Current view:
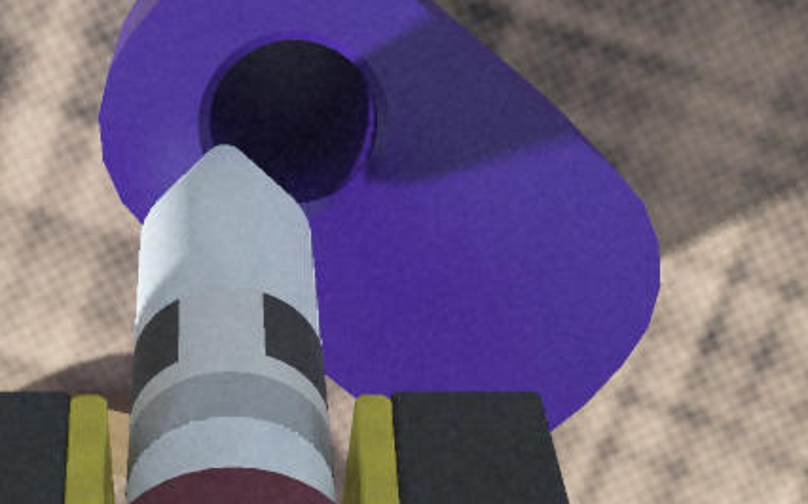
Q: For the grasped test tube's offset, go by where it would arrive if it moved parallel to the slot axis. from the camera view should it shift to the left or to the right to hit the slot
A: to the right
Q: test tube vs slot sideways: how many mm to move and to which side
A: 4.9 mm, right
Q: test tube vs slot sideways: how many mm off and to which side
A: 4.9 mm, left
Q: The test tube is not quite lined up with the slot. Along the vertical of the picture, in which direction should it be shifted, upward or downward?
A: Upward
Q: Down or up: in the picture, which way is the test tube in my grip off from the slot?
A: down
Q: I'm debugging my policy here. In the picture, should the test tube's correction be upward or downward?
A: Upward
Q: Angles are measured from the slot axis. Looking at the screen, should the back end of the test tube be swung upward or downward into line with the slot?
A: upward
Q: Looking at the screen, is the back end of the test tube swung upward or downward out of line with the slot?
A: downward
